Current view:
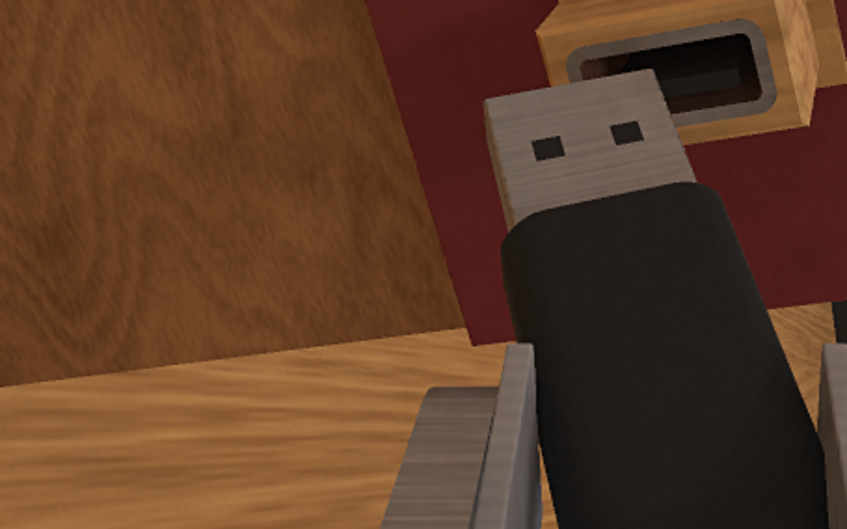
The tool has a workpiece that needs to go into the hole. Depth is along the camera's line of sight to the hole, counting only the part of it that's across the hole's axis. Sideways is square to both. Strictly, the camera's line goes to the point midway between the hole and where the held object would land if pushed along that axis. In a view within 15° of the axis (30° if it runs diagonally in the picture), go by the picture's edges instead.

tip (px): (569, 103)
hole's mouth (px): (670, 80)
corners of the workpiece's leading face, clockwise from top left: (482, 97), (652, 65), (651, 110), (486, 142)
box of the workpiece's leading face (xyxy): [482, 65, 652, 142]
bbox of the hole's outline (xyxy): [578, 31, 764, 126]
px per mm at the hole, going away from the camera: 12.9
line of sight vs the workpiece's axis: 46.9°
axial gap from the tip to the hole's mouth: 3.3 mm
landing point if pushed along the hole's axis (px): (580, 86)
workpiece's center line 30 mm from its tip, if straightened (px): (414, 342)

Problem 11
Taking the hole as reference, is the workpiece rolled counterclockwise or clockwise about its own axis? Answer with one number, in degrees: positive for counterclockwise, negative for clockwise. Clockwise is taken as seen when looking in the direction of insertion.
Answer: -13.8

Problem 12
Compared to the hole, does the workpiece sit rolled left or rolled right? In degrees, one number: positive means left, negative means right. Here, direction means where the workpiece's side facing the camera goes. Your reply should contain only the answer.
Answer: -13.8

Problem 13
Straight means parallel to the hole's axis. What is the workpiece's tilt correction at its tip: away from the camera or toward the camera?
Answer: The tip needs 10.3° away from the camera.

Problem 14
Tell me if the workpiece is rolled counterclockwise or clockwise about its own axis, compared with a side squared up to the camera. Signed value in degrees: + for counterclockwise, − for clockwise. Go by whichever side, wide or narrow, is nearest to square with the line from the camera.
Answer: -10.5

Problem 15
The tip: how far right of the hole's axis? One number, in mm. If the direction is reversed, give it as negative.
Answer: -5.4

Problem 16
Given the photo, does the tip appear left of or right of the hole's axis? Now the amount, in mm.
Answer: left, 5.4 mm

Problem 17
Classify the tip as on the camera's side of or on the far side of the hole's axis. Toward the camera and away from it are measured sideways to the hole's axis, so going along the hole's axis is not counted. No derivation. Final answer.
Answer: far side
